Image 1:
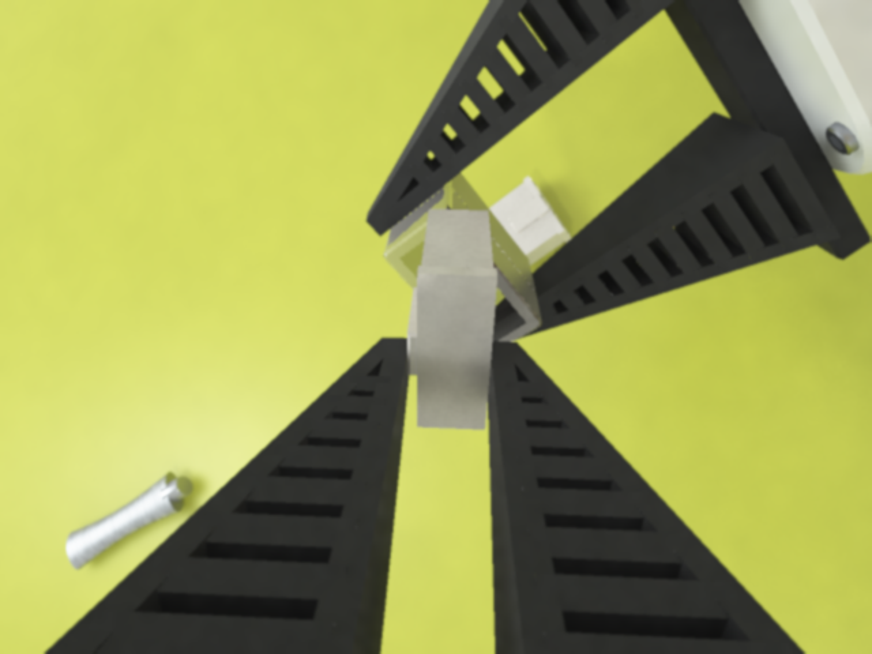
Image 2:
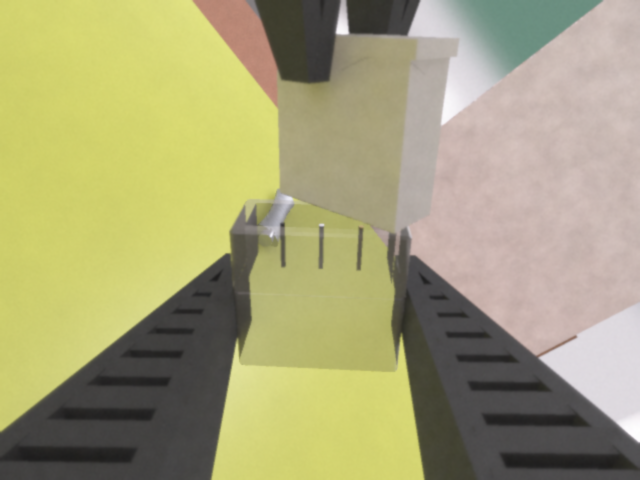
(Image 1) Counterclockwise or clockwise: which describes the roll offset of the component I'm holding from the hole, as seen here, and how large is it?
Clockwise, 40°.
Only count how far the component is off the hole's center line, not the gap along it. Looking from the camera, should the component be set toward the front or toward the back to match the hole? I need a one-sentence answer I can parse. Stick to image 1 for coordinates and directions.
It should be set toward the back.
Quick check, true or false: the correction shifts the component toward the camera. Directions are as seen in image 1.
False
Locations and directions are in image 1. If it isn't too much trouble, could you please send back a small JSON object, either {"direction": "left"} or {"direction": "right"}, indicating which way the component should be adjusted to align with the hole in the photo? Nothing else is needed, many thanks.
{"direction": "right"}
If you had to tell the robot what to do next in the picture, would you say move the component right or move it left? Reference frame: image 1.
I'd say move it right.
